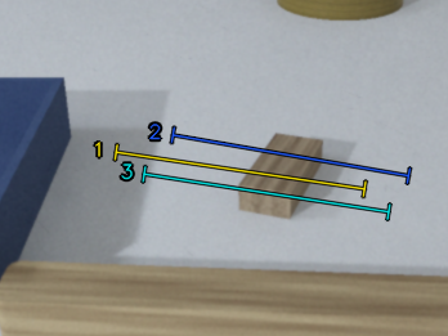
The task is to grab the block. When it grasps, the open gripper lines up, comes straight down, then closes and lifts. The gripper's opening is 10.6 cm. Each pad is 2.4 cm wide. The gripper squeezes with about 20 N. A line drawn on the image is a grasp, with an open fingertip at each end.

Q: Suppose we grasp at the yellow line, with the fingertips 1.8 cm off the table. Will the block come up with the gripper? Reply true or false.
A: false
